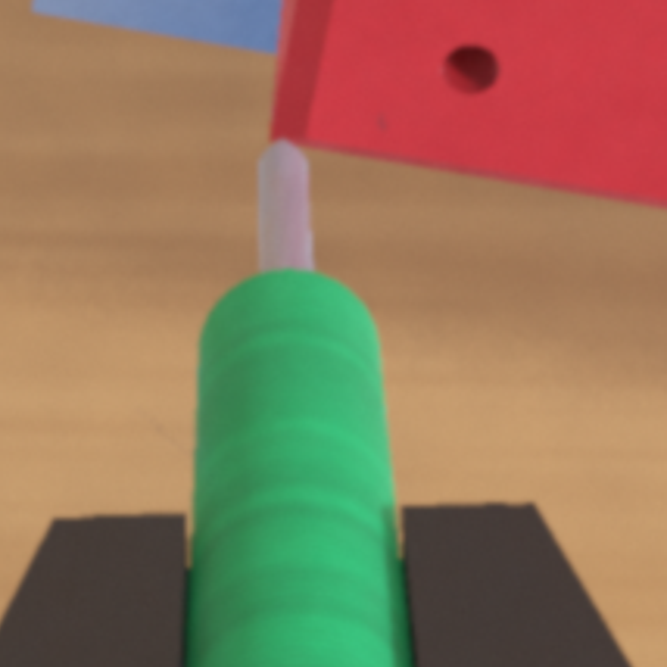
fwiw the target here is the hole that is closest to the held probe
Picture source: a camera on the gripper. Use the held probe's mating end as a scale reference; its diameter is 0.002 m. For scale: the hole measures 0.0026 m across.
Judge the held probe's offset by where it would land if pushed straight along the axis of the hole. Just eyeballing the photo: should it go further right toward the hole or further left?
It should go further right.
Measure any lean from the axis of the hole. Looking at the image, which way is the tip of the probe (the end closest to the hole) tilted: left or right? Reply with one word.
left
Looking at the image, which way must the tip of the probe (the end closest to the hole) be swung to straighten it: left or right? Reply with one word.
right
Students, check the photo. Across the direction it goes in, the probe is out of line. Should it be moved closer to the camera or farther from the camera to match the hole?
Closer
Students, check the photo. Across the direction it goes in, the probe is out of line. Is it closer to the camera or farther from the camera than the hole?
Farther
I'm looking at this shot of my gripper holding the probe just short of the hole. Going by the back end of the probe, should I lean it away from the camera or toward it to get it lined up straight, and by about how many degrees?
Away from the camera, 14°
